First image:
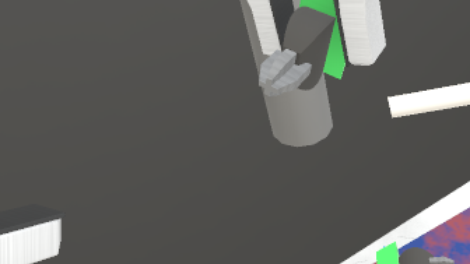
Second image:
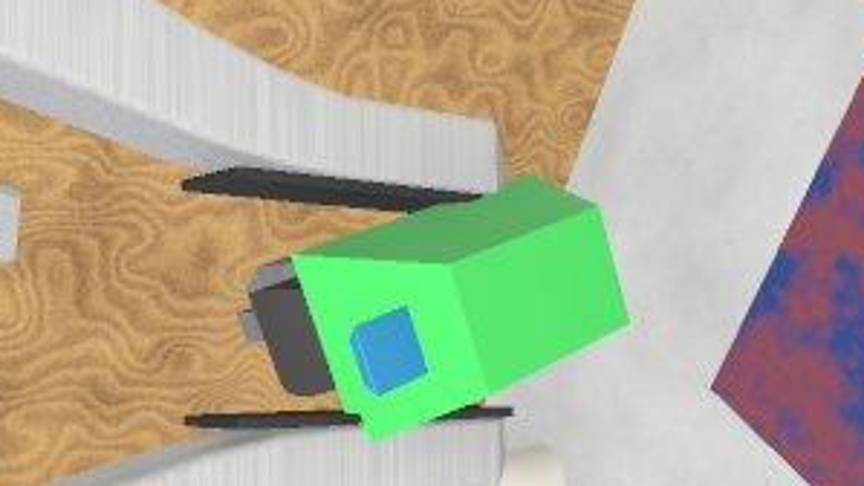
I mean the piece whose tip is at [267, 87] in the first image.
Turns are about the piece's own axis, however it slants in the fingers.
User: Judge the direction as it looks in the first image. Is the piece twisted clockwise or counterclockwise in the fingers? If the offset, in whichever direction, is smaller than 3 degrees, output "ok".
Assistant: clockwise
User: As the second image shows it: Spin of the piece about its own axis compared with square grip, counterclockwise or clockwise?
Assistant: counterclockwise
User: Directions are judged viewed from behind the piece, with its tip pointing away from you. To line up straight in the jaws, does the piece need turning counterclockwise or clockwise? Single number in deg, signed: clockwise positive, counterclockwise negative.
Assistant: 21
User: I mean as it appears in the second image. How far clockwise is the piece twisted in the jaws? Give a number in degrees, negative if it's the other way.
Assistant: -21
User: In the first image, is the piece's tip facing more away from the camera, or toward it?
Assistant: toward
